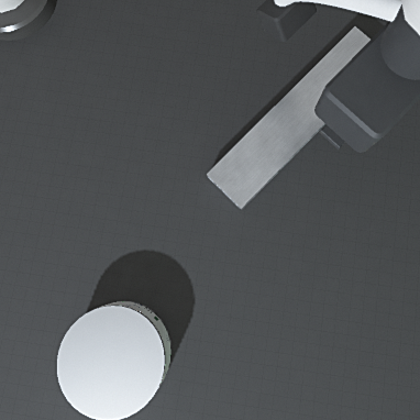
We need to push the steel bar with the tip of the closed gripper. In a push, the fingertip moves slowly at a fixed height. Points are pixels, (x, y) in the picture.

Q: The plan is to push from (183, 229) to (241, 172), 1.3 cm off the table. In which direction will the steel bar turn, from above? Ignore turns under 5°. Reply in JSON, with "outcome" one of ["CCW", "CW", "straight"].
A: {"outcome": "straight"}
